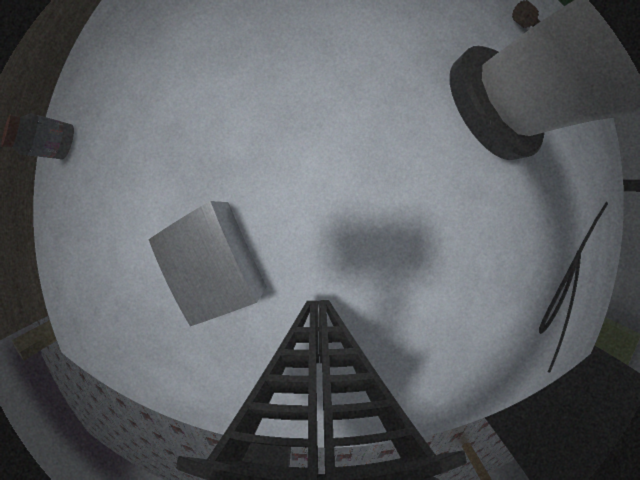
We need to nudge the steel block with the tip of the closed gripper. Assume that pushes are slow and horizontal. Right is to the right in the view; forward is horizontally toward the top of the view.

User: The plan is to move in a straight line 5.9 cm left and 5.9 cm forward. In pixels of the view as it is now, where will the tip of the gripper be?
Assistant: (203, 190)

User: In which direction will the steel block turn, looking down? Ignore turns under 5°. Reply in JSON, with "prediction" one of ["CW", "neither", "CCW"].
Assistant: {"prediction": "CCW"}
